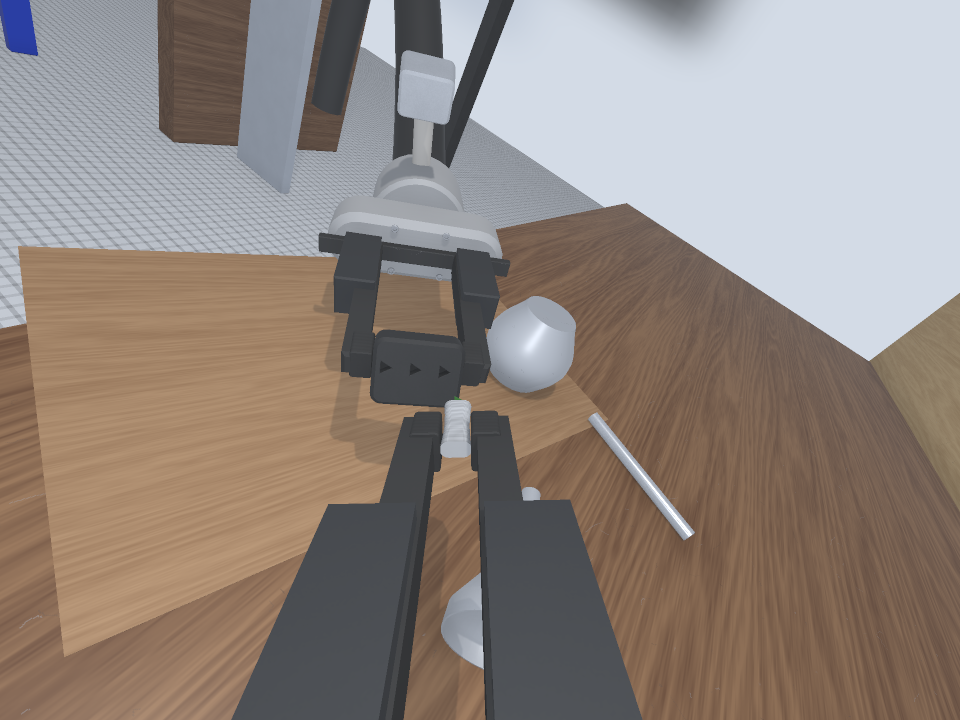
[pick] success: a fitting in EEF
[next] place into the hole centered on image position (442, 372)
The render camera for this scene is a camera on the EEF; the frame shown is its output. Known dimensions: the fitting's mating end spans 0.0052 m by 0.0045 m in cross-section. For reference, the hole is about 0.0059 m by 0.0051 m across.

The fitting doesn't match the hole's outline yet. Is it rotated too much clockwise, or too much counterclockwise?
It's rotated too much counterclockwise.
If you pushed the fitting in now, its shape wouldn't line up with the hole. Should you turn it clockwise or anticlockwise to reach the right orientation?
Turn it clockwise.
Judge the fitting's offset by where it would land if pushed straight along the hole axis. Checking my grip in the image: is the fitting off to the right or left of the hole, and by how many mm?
Right, 2.7 mm
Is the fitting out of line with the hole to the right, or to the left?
right
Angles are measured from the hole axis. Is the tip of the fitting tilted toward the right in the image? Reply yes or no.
yes
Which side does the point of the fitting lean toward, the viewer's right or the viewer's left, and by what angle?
The viewer's right, 9°
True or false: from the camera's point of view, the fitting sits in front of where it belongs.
False
